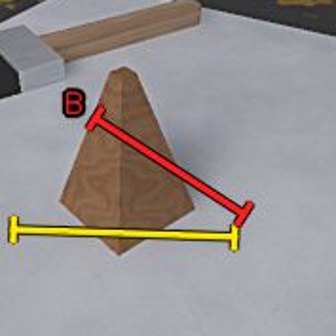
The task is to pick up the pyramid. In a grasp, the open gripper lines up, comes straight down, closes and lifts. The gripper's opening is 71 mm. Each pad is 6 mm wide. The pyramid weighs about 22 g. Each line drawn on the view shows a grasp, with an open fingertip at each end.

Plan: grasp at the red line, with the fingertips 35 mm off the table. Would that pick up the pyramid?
Yes
